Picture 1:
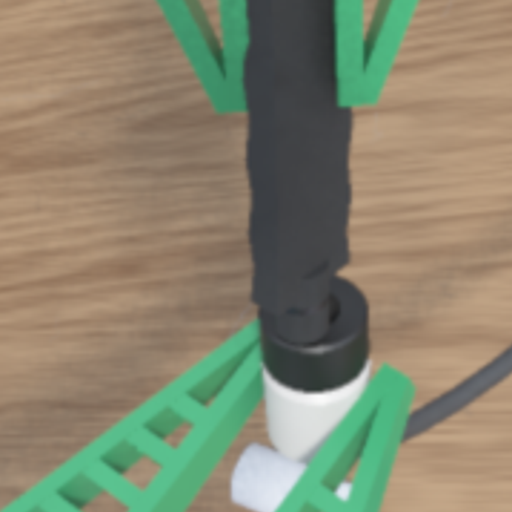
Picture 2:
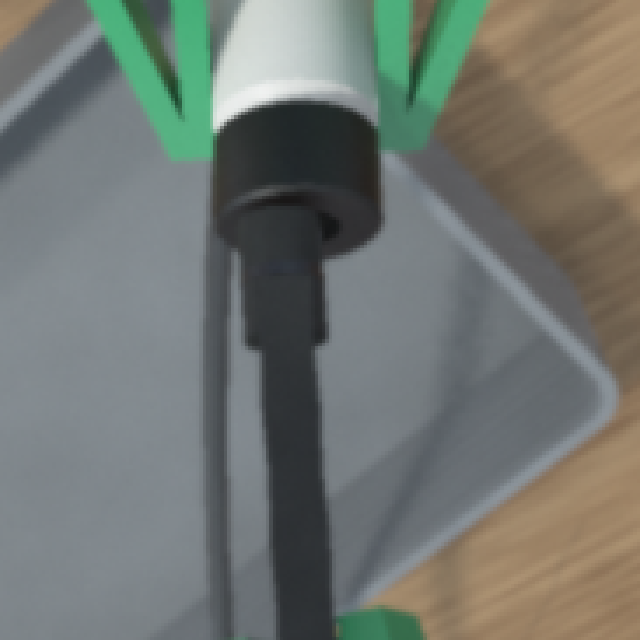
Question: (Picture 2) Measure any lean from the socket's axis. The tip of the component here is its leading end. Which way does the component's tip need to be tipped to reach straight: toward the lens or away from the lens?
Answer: Away from the lens, by 5.4°.

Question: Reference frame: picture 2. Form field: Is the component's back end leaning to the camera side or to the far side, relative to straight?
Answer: The back end leans 5.4° to the far side.

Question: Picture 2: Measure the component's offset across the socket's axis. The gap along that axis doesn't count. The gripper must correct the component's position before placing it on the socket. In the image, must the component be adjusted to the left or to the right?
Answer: To the right

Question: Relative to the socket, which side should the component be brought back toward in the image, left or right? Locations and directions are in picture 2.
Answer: Right

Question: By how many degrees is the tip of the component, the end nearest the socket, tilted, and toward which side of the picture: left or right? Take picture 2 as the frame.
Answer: 2.0° to the left

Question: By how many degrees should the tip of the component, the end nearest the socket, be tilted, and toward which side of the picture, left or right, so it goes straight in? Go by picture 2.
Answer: 2.0° to the right

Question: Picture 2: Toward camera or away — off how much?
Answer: 4.0 mm toward the camera.
